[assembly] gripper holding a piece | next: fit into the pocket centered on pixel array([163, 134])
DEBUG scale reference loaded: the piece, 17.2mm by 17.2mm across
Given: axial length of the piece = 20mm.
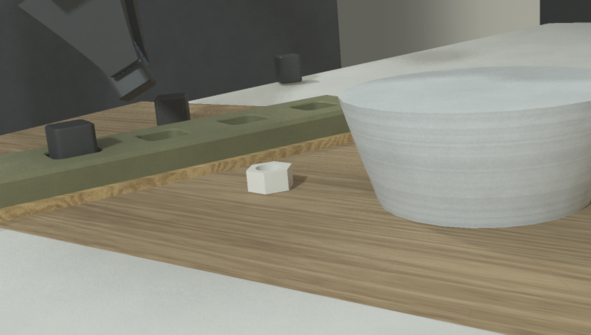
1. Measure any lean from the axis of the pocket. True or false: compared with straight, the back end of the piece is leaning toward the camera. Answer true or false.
false
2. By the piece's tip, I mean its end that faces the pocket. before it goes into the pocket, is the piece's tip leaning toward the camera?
yes
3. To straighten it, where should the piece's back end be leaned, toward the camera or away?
It should be leaned toward the camera.
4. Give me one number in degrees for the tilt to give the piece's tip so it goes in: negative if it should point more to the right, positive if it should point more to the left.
+24.3°
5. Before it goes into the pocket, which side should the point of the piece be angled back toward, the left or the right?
It should be angled back toward the left.
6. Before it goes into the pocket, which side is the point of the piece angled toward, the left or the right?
It's angled toward the right.
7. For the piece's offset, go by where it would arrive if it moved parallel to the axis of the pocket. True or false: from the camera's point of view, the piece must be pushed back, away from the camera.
False
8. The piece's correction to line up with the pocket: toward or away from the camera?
Toward
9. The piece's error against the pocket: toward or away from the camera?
Away
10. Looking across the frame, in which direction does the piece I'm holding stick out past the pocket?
To the left.
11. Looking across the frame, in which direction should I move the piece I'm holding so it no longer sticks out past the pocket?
To the right.
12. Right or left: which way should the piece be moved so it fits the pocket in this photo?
right
